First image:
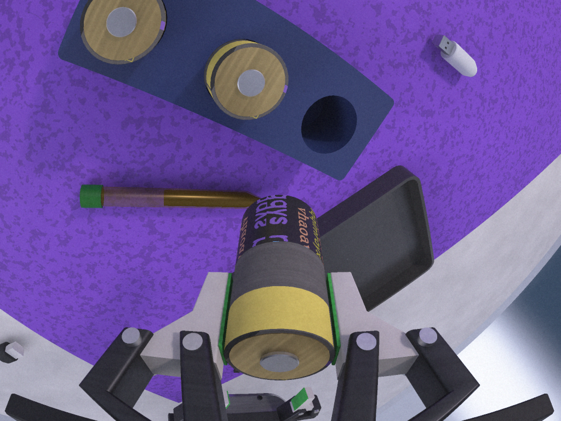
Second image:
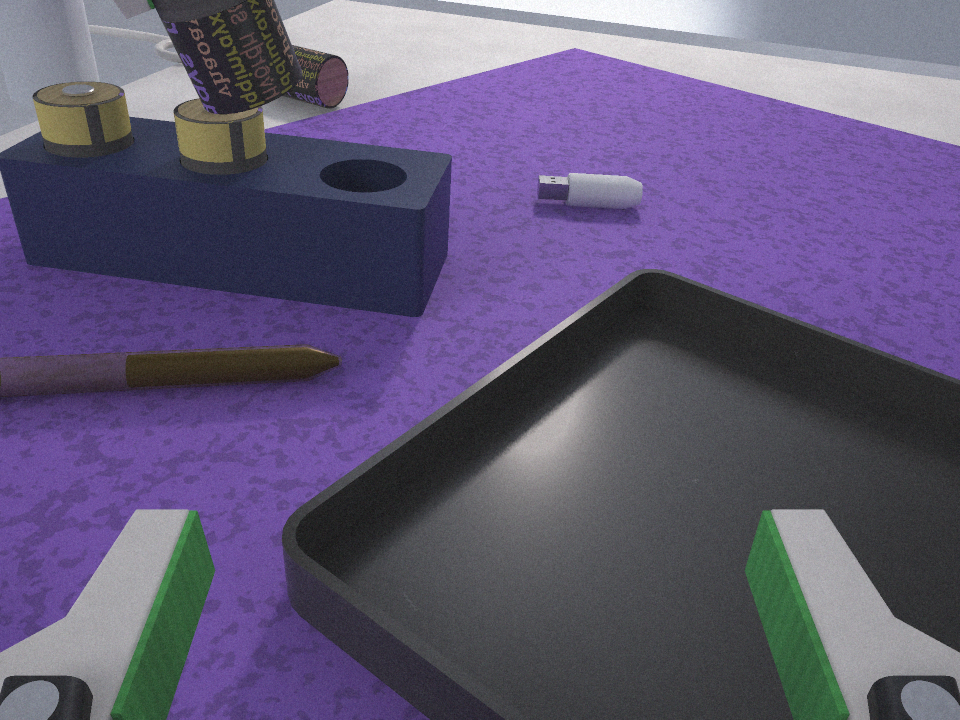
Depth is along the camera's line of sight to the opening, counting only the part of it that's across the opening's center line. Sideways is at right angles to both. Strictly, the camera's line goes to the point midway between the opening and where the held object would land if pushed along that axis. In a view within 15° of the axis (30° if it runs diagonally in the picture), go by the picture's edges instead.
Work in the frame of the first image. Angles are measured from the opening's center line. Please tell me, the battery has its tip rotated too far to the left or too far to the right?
Too far to the right.

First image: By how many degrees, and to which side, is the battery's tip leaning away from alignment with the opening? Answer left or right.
15 degrees, right

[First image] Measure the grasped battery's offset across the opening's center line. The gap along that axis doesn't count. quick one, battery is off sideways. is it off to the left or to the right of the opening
to the left

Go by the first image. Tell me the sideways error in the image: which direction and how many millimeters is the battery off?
Left, 39.7 mm

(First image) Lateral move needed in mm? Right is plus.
39.7 mm
